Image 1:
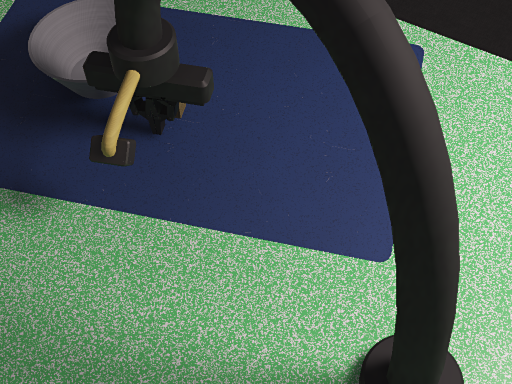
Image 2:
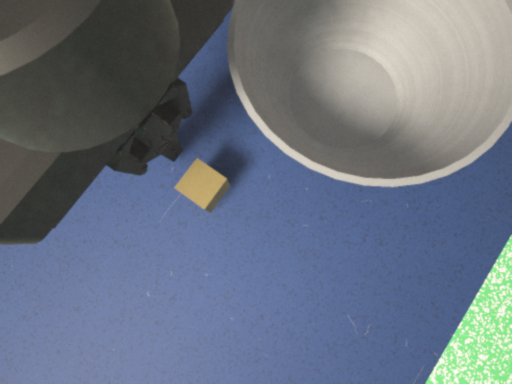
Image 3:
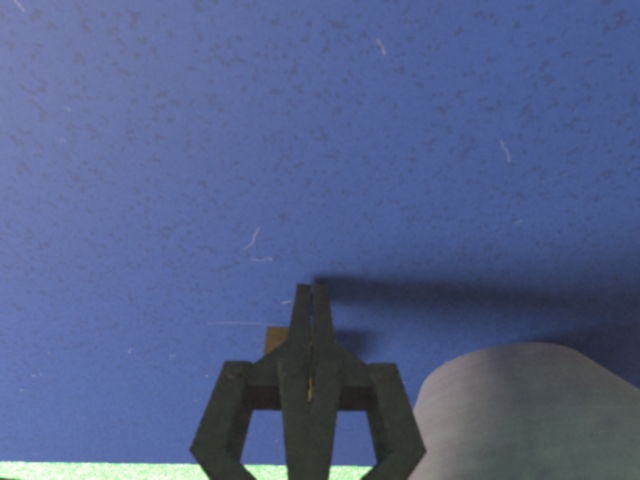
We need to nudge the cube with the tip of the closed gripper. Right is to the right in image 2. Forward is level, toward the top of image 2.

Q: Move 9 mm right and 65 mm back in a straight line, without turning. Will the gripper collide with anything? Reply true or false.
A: true
